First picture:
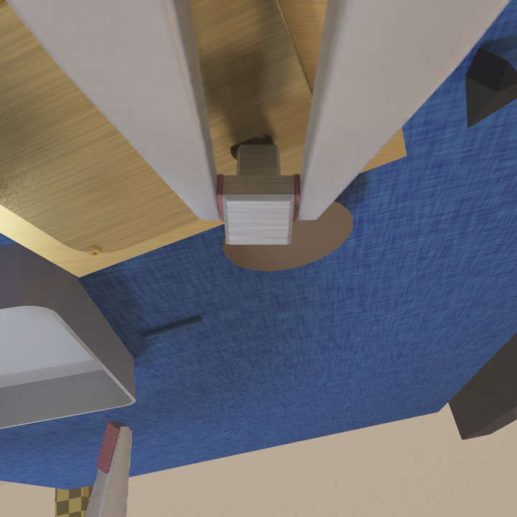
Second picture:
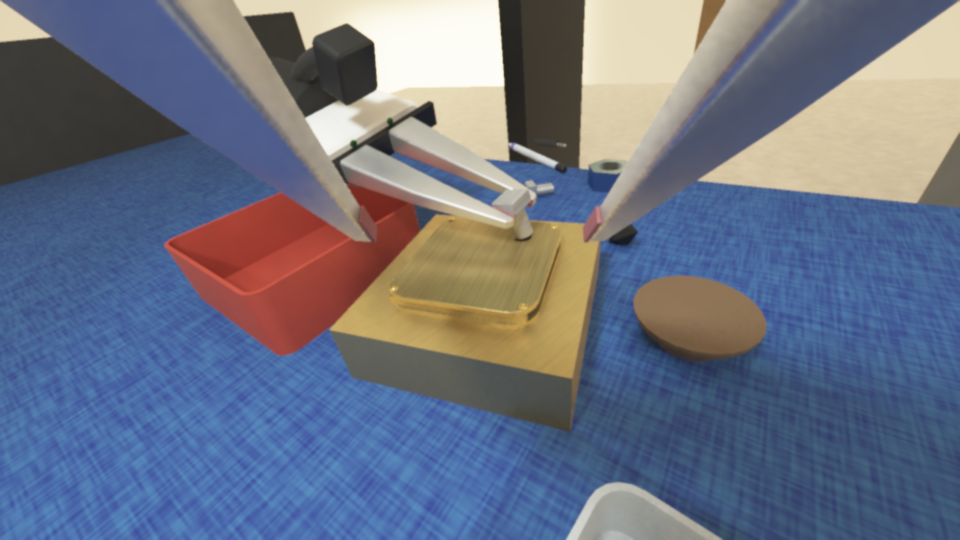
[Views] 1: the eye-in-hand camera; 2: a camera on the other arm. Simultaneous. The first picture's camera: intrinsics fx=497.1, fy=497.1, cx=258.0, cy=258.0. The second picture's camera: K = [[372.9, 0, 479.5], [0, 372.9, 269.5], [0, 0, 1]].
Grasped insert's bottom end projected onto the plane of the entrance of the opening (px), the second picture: (524, 236)

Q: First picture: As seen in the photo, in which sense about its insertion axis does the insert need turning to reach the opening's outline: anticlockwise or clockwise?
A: anticlockwise

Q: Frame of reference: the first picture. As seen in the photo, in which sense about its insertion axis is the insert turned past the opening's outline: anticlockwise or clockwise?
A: clockwise
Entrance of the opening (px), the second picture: (521, 236)
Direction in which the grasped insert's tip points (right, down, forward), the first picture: [0.00, -0.74, 0.67]
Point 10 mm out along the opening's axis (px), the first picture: (258, 176)
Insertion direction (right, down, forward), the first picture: [-0.18, -0.86, 0.48]
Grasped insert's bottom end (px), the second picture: (524, 233)
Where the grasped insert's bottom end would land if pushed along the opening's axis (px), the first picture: (257, 149)

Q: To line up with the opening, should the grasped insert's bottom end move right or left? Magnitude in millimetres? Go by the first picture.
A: Left, 1 mm

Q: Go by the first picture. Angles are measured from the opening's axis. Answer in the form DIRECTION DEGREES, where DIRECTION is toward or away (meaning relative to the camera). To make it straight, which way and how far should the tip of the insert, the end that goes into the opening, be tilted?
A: toward 14
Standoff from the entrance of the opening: 2 mm
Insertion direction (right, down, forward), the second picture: [0.12, 0.81, 0.57]
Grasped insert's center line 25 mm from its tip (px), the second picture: (510, 198)
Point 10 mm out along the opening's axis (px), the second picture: (521, 222)
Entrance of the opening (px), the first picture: (252, 147)
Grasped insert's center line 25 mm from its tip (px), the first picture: (258, 218)
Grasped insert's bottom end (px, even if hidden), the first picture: (258, 153)

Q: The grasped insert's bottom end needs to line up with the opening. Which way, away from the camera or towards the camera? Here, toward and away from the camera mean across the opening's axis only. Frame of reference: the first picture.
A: Towards

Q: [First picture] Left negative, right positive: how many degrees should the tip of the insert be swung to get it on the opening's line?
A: -8°
